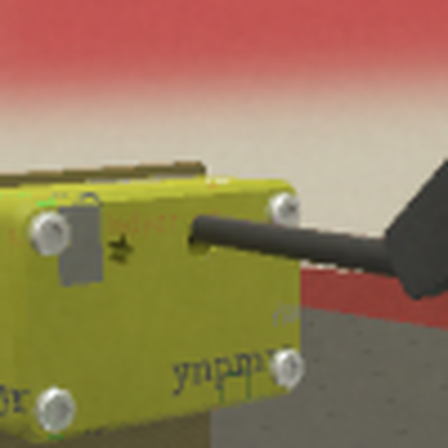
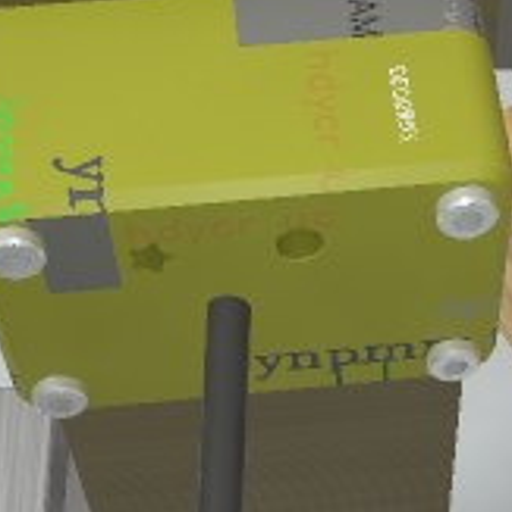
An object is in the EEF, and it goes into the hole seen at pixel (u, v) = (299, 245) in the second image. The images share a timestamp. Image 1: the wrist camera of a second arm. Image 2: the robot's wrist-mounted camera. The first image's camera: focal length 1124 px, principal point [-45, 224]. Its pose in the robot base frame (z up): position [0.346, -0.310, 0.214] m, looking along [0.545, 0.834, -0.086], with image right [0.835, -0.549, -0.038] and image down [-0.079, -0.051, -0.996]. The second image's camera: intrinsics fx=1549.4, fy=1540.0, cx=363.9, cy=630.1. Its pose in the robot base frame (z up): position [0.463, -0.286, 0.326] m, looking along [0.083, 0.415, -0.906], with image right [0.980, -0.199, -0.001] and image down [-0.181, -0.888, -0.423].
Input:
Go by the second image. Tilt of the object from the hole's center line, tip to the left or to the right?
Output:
Right
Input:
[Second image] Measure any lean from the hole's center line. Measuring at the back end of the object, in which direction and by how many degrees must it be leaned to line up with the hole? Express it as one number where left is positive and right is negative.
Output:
-6°
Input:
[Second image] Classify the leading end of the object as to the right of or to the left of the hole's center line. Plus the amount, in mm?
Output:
Left, 8.0 mm
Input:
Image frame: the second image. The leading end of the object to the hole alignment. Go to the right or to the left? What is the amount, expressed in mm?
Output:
Right, 8.0 mm
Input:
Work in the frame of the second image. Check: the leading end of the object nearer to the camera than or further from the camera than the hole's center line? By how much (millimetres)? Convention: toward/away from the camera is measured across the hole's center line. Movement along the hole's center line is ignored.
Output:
Nearer, 3.6 mm
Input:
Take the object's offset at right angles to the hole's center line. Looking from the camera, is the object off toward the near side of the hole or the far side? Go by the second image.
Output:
Near side
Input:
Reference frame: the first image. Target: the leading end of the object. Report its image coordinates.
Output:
[203, 229]
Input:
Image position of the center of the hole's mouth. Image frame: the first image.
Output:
[200, 243]
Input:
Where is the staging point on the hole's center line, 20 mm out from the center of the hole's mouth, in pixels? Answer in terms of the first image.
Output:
[291, 253]
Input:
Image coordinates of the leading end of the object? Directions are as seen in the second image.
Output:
[229, 308]
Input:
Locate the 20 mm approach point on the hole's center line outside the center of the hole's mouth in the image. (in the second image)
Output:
[318, 401]
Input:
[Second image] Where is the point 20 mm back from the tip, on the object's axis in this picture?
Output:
[221, 480]
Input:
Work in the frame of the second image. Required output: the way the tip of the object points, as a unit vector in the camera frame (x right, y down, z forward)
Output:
[0.00, -0.91, 0.40]
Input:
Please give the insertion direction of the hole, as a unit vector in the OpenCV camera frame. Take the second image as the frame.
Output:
[-0.11, -0.90, 0.42]
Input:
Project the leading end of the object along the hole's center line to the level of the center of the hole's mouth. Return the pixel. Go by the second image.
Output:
[221, 230]
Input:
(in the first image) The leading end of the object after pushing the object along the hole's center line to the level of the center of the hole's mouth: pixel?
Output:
[160, 225]
